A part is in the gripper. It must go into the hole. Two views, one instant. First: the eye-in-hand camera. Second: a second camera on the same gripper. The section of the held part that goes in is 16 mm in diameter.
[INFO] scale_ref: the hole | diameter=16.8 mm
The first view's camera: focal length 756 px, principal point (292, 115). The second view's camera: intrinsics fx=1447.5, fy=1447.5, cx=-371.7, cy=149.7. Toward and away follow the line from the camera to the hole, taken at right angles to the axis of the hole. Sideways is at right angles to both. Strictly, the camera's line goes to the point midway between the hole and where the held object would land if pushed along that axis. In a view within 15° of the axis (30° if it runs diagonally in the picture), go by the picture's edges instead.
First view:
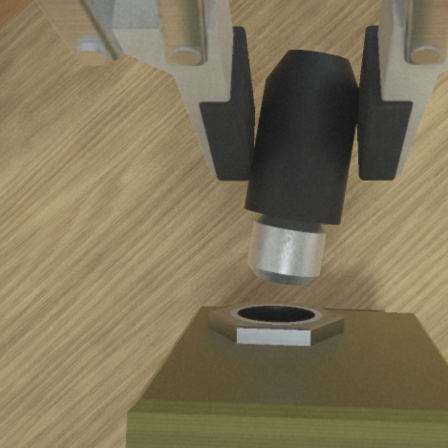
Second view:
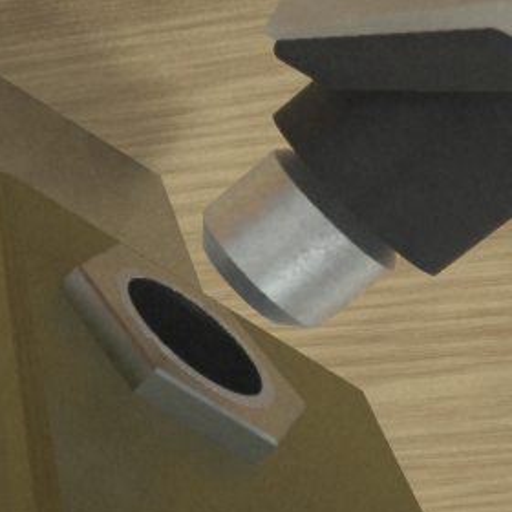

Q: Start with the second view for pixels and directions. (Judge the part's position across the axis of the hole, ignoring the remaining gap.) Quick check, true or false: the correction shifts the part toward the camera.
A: True

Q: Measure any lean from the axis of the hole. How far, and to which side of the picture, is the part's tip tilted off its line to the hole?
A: 7° to the left

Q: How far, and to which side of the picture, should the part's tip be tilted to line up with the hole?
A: 7° to the right

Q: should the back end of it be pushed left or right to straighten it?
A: left
